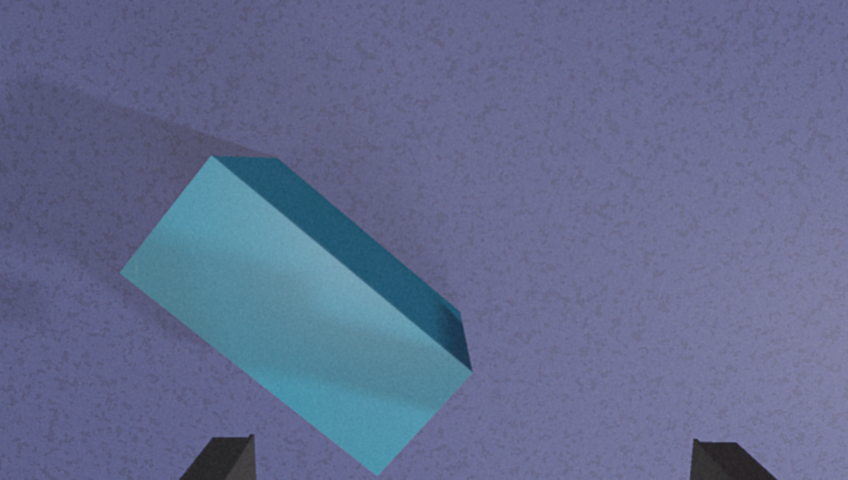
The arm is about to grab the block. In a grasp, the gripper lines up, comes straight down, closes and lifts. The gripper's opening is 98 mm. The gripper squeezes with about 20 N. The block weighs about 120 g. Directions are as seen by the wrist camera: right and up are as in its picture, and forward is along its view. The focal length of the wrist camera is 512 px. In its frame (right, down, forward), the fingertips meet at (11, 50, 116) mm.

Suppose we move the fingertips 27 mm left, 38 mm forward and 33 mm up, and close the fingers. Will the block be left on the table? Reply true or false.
false
